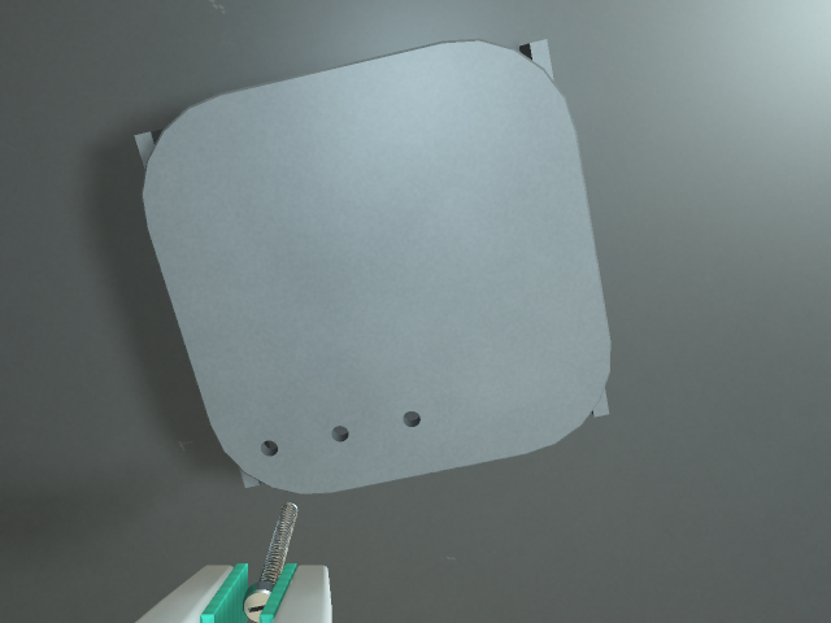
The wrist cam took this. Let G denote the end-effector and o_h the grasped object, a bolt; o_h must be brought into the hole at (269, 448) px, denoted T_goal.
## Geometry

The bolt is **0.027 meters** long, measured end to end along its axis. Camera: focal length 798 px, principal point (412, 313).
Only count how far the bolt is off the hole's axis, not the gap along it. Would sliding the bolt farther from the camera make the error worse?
Yes
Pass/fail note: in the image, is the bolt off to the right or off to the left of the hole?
Off to the right
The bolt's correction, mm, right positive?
-7.1 mm
